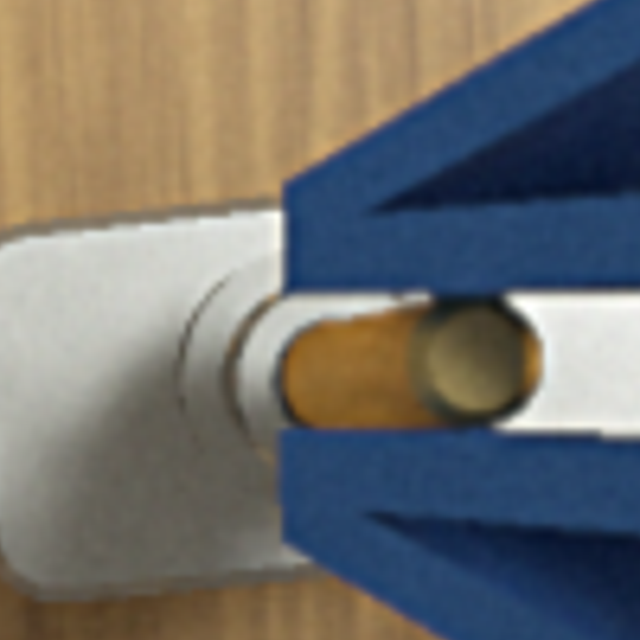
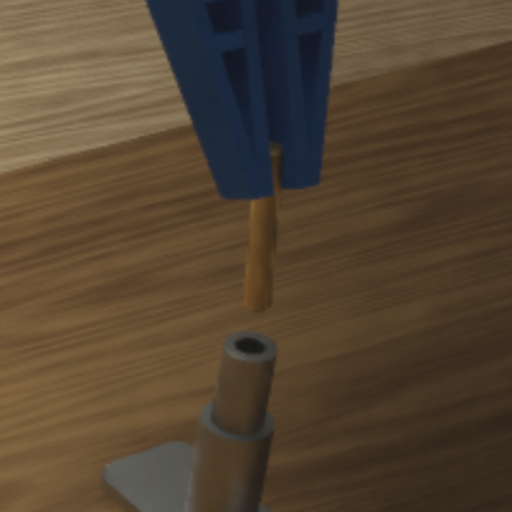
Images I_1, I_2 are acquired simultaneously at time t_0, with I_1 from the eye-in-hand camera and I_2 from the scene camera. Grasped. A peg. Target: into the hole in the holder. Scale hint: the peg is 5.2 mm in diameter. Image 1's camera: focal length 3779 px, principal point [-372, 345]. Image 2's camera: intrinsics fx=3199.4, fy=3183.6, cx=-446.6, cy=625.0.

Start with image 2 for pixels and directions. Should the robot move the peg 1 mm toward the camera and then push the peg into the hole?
Not yet. That move goes the wrong way. Tilt the peg's rear end 5° right and 4° toward the camera, pivoting on its tip. Move the peg 1 mm away from the camera. Then push it straight in.
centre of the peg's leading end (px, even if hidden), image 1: [337, 376]
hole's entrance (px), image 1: [337, 382]
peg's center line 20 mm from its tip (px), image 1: [415, 367]
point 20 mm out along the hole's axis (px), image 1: [363, 388]
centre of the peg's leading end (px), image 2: [257, 307]
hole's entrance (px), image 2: [250, 345]
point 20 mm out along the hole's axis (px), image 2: [266, 255]
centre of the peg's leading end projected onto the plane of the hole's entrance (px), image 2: [250, 346]
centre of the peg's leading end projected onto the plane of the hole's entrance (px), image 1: [327, 374]
